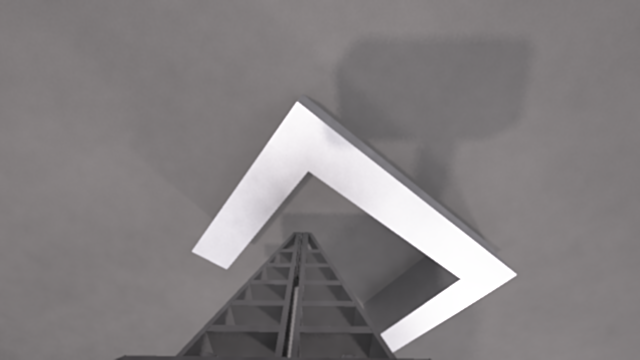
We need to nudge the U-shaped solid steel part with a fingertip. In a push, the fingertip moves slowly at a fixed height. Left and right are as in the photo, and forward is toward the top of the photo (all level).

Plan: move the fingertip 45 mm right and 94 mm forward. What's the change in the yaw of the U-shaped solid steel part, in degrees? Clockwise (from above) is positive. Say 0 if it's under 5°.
35
